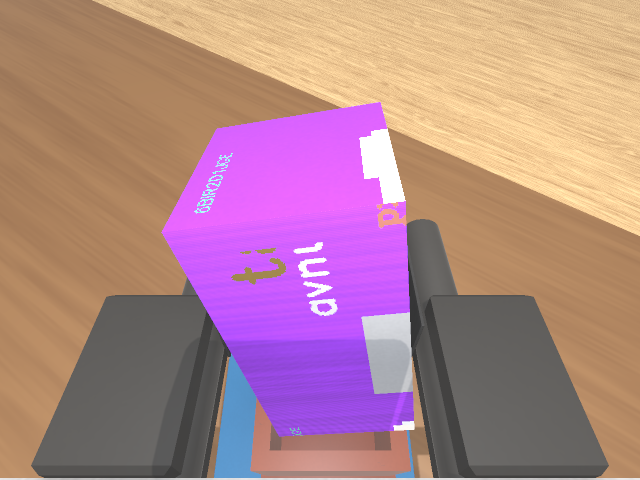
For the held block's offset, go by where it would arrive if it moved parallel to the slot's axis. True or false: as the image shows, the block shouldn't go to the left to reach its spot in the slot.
False

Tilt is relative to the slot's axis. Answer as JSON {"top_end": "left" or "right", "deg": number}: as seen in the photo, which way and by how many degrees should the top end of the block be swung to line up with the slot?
{"top_end": "right", "deg": 10}

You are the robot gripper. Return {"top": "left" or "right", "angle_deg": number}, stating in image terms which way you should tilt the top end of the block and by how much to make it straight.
{"top": "right", "angle_deg": 10}

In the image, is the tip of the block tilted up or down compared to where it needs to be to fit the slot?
down

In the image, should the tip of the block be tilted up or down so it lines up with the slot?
up

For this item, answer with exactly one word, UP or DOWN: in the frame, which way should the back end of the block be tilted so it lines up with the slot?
DOWN
